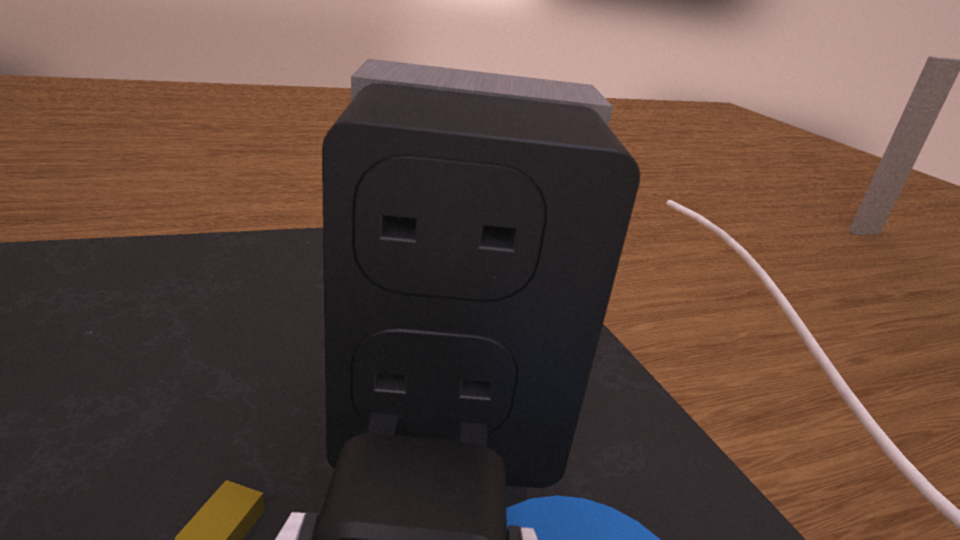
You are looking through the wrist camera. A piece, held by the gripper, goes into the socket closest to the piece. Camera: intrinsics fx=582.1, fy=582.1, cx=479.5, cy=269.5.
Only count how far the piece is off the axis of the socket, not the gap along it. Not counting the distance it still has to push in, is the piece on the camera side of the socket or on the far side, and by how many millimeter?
On the far side, 5.3 mm.
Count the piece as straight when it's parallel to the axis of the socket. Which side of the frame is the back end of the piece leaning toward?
Left
